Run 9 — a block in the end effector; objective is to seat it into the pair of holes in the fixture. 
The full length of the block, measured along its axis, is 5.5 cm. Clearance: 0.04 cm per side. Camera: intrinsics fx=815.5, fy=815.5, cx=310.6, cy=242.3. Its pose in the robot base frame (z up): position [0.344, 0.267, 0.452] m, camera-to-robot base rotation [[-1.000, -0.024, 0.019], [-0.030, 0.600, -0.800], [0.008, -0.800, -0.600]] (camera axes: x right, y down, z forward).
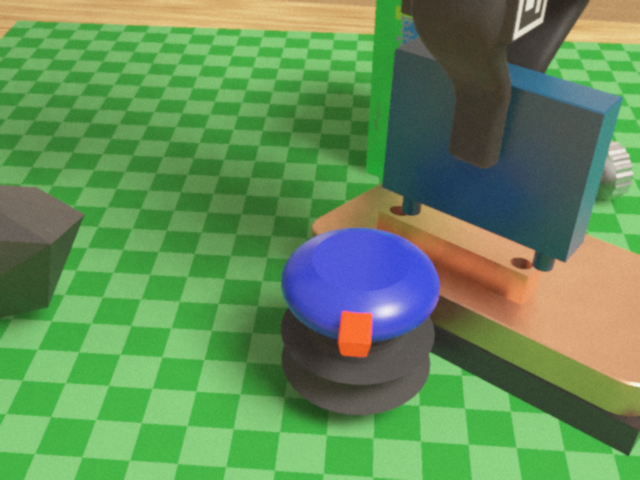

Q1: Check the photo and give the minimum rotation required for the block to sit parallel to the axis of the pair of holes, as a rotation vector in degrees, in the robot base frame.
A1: [4, -3, 0]

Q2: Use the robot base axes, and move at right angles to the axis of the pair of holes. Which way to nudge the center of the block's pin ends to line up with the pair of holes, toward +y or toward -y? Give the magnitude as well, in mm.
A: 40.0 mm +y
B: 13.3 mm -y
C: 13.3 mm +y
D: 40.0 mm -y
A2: B

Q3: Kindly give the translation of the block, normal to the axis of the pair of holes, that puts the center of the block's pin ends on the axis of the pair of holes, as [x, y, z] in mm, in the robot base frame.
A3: [1.9, -13.3, -1.1]

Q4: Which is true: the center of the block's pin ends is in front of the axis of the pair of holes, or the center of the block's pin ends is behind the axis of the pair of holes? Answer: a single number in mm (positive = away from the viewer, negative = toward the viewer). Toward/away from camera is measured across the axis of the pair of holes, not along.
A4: -12.6

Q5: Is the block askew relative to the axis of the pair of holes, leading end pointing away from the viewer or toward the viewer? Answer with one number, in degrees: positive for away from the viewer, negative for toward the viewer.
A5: +5

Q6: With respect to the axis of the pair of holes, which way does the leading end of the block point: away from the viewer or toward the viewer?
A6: Away

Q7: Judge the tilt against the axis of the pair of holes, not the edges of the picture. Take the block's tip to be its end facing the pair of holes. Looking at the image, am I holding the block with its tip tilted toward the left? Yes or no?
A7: No

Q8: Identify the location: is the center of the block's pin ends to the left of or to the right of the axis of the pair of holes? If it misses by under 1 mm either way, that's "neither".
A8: Right

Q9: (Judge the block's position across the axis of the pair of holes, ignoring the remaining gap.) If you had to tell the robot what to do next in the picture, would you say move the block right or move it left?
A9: I'd say move it left.

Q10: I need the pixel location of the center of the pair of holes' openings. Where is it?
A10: (458, 236)

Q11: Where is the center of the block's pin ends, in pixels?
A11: (473, 238)

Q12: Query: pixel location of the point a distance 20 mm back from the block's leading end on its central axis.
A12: (483, 183)

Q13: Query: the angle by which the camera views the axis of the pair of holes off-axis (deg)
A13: 61 degrees

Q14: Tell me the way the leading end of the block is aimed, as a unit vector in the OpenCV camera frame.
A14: [-0.03, 0.81, 0.58]

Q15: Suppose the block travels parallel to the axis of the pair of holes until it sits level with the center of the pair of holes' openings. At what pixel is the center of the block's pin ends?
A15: (469, 258)

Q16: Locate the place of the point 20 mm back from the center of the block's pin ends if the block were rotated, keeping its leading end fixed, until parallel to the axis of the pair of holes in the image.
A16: (486, 180)
